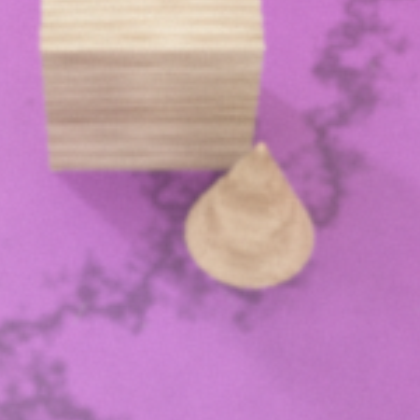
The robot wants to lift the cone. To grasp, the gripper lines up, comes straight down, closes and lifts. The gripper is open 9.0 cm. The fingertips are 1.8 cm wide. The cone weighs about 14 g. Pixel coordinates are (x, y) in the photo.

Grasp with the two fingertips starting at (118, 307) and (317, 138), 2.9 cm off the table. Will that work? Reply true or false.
true
